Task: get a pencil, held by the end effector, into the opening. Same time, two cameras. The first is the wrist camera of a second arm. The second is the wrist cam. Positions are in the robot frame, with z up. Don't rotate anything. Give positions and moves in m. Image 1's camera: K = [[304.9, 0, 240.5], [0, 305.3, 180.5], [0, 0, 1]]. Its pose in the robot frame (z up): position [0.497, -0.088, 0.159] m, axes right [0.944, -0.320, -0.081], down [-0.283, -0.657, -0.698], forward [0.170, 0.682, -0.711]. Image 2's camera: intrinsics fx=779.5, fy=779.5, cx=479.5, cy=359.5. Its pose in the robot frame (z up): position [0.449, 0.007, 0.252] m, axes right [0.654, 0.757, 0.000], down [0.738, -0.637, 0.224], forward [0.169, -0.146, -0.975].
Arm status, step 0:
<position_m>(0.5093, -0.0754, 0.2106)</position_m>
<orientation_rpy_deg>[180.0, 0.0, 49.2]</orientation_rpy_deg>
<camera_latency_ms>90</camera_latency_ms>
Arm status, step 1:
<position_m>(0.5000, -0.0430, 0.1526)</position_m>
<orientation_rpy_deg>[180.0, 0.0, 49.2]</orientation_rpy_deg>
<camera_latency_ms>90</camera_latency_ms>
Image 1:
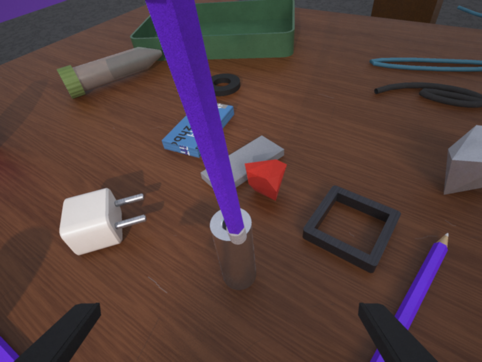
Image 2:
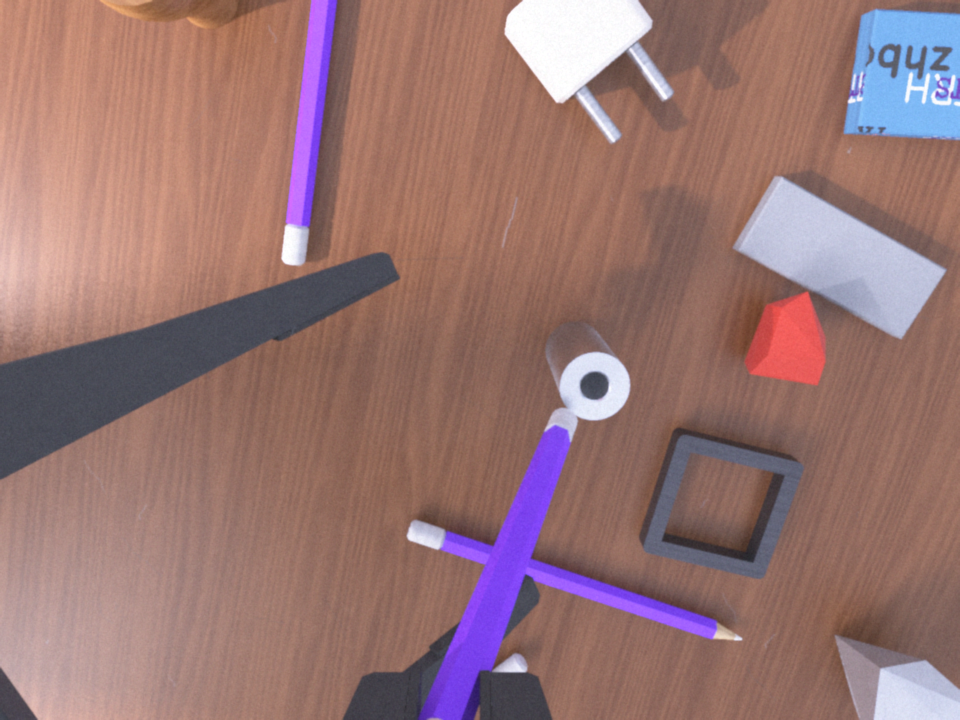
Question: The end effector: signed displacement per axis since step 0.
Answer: (-0.0093, 0.0324, -0.0580)
